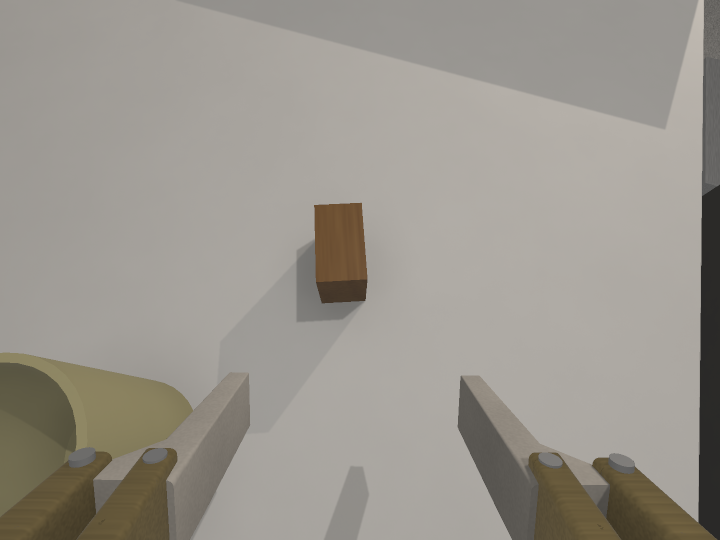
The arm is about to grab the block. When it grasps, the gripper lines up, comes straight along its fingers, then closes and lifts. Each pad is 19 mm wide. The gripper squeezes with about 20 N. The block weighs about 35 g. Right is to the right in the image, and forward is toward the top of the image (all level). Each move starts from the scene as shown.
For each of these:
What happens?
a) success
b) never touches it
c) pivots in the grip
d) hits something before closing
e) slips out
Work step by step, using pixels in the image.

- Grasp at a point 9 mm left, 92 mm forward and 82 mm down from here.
Open fingertips: [284, 254] and [397, 255]
Their height above the table: 19 mm
Way in: clear.
The fingers overlap it by 31 mm from their tips.
Width at the pads: 30 mm
Once gripped, the pads press on it head-on.
Weight: about 35 g
Center of mass: [340, 254]
The pads can hold that.
Answer: a

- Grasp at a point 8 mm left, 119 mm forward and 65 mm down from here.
Open fingertips: [285, 203] and [400, 205]
Their height above the table: 35 mm
Way in: clear.
The fingers overlap it by 12 mm from their tips.
Width at the pads: 28 mm
Once gripped, the pads press on it head-on.
Weight: about 35 g
Center of mass: [340, 254]
The pads can hold that.
Answer: a
